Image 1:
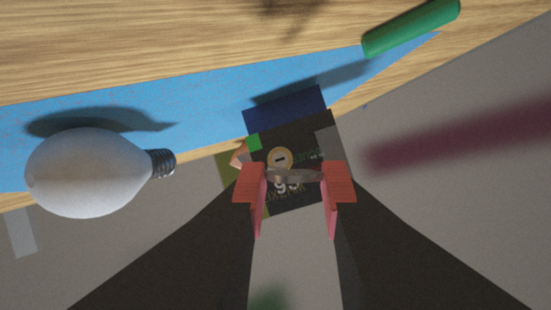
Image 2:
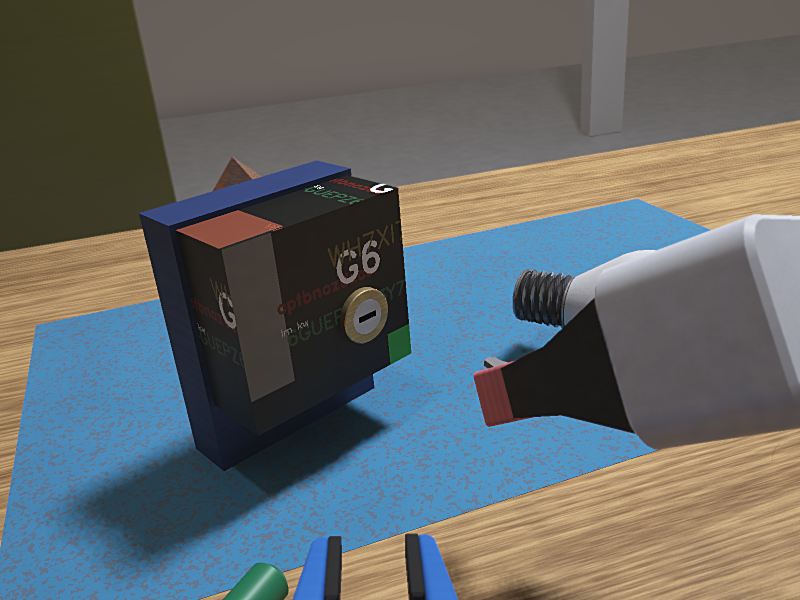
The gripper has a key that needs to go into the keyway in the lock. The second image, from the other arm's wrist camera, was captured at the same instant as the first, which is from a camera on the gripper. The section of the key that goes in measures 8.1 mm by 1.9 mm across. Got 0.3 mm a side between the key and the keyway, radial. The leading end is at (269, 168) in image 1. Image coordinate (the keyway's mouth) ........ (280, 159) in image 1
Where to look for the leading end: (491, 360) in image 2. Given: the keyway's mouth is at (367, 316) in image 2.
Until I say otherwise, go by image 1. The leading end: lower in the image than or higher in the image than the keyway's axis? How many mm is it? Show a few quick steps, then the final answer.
Leading end at (269, 168), keyway at (280, 159)
Gap along the axis ≈ 61.7 mm
Pushed straight in, it lands at (280, 163)
Its miss has a component of 4.1 px toward the bottom of the picture
Scale that way ≈ 1.18 px/mm
Offset = 4.1 / 1.18 = 3.5 mm
Answer: Lower, 3.5 mm
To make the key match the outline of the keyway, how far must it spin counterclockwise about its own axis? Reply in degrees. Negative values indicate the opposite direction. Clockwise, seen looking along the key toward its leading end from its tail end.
+17
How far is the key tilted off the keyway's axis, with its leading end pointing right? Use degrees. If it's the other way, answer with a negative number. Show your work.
Leading end at (269, 168)
30 mm back along its center line: (290, 174)
If it were straight, that would be at (260, 172)
The difference has a component of 29.1 px right
At about 2.29 px/mm, that's 29.1 / 2.29 = 12.7 mm
Its tail end leans asin(12.7 / 30) = 25° that way, so its leading end points left
Answer: -25
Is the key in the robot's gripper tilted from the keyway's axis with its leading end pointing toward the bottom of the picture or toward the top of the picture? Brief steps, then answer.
Leading end at (269, 168)
30 mm back along its center line: (290, 174)
If it were straight, that would be at (260, 172)
The difference has a component of 2.2 px toward the bottom of the picture
At about 2.31 px/mm, that's 2.2 / 2.31 = 1.0 mm
Its tail end leans asin(1.0 / 30) = 2° that way, so its leading end points toward the top of the picture
Answer: Up
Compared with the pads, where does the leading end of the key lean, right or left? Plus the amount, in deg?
Left, 24°
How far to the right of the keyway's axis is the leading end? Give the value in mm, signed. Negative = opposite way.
0.0
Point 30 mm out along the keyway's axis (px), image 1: (276, 160)
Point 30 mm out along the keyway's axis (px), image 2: (422, 340)
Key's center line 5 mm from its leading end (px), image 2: (497, 364)
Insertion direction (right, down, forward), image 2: [-0.68, -0.28, 0.68]
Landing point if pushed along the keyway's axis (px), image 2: (368, 308)
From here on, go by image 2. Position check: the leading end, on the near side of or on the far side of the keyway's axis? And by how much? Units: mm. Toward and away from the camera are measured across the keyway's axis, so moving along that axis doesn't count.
Near side, 1.2 mm
